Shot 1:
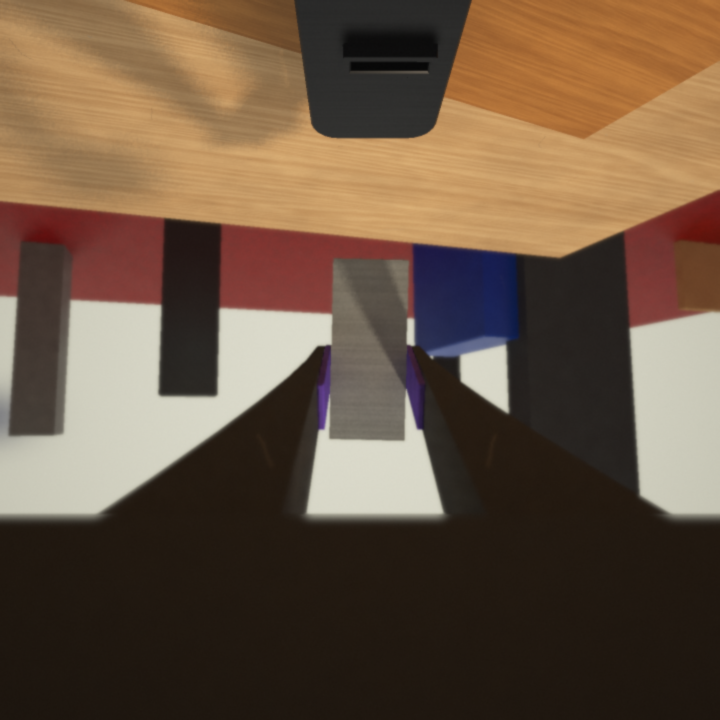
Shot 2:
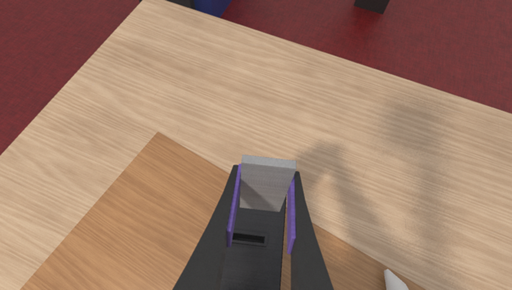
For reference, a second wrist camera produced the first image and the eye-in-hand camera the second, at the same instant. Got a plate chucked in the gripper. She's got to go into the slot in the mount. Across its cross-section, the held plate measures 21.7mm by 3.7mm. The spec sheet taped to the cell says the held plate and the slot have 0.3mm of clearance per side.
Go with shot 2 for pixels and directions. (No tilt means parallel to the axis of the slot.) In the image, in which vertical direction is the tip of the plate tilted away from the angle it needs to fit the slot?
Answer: Down
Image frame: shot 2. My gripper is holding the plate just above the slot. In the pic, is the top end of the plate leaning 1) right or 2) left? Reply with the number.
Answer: 1
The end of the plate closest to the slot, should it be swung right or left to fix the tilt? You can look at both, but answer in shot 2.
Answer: It should be swung right.
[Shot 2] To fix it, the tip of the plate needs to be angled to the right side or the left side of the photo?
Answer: It needs to be angled to the right side.
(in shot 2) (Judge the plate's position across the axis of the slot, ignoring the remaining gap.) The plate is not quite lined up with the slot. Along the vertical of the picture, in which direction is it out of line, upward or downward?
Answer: Upward
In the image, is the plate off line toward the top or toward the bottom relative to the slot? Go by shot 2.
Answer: Toward the top
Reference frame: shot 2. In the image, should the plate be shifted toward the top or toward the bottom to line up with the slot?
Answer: Toward the bottom
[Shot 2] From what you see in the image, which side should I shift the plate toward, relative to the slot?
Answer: The left
